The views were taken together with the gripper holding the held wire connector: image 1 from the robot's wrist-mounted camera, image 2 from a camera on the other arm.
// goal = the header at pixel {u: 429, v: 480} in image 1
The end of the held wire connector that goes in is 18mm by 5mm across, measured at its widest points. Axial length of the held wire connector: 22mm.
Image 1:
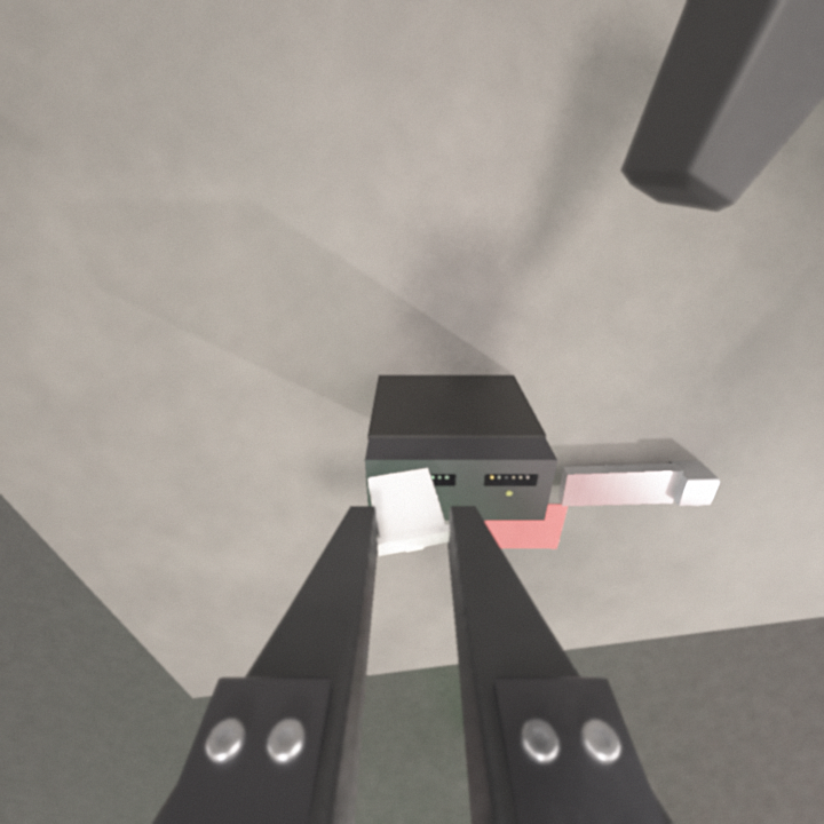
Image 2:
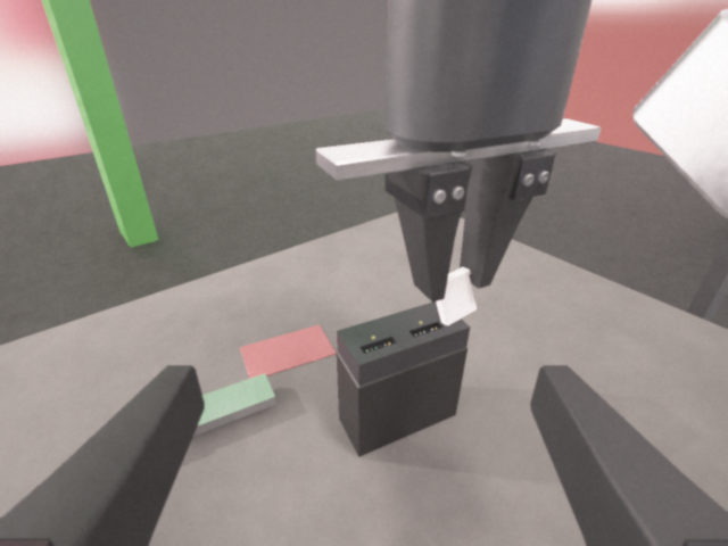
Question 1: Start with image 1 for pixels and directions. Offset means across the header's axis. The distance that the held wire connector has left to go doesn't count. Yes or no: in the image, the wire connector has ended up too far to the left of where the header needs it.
Yes

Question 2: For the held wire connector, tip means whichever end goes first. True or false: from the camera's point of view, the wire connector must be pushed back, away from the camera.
True

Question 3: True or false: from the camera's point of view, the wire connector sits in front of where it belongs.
True

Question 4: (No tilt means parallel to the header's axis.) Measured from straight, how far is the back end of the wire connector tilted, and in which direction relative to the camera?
14°, away from the camera

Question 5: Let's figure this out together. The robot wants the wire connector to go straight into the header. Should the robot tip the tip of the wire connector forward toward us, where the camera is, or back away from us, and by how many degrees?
Back away from us, 14 degrees.

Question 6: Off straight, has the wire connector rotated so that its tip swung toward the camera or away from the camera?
Toward the camera

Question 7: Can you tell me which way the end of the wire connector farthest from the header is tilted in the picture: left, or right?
Right
